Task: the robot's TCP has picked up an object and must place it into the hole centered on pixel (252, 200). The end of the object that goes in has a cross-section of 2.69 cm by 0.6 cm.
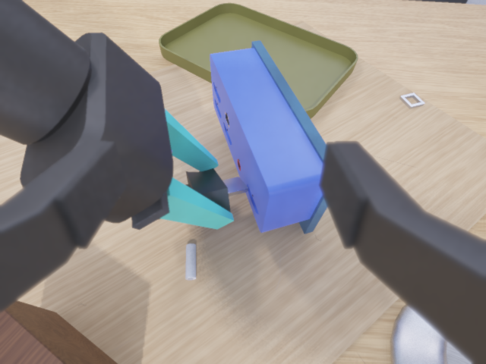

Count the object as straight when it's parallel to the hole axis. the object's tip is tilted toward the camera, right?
no
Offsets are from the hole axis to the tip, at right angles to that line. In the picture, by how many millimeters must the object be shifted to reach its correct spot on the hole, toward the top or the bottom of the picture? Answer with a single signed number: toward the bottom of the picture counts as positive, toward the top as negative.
+14.4 mm
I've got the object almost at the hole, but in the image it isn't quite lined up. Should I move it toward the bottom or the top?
bottom
